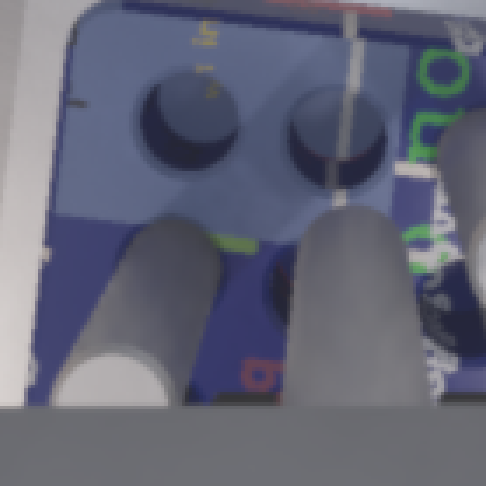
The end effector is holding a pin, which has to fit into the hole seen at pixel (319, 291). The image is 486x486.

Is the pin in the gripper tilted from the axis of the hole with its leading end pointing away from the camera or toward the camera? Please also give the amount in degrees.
0.0 degrees

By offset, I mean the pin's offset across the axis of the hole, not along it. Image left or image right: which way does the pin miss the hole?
Image right

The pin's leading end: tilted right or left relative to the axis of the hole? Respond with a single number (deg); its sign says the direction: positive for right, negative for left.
-0.3

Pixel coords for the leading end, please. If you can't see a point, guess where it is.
(352, 257)

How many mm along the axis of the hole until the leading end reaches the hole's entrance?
21.6 mm

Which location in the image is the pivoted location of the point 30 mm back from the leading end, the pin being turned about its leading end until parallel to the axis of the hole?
(353, 356)

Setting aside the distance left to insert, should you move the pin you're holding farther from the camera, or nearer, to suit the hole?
Farther

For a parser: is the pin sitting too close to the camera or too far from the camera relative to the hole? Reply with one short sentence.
It is too close to the camera.

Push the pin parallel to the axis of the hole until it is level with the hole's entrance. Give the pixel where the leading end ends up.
(352, 207)

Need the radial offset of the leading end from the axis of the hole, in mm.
12.4 mm
